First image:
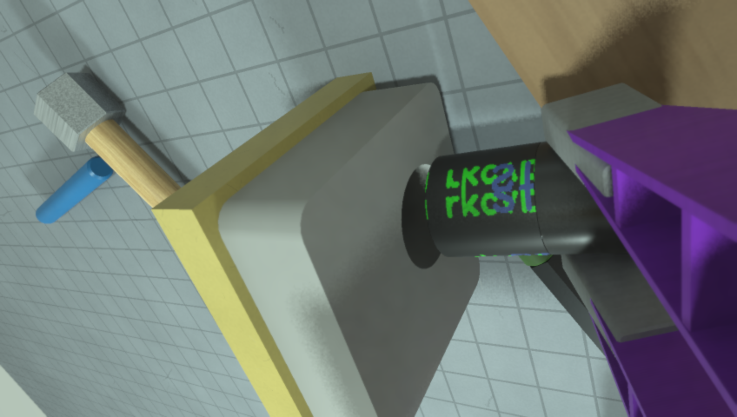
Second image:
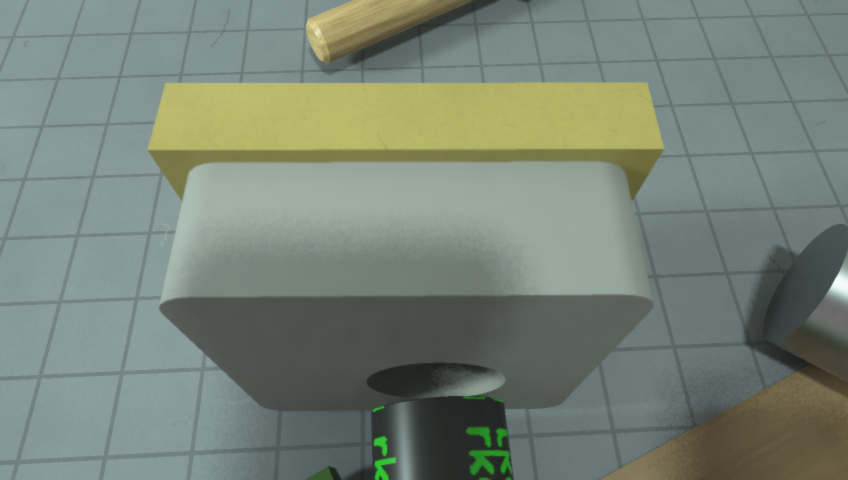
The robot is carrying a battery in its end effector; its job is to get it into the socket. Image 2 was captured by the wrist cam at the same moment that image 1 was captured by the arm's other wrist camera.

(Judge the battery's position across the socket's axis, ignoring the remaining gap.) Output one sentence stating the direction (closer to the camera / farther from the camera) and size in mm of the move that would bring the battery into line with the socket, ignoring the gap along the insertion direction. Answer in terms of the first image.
Move it 3.4 mm closer to the camera.
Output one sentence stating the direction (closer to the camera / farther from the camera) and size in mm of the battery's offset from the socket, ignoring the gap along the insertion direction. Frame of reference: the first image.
The battery is 3.4 mm farther from the camera.
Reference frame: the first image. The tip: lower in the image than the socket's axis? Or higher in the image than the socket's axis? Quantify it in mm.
Higher, 2.6 mm
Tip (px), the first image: (445, 206)
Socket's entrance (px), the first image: (426, 216)
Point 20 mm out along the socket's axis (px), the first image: (504, 217)
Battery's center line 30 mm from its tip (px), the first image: (569, 196)
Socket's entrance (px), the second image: (435, 382)
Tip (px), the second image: (437, 407)
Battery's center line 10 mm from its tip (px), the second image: (441, 461)
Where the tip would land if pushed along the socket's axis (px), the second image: (437, 388)
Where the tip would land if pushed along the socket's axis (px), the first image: (432, 206)
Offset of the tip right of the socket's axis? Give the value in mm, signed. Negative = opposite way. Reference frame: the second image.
0.2
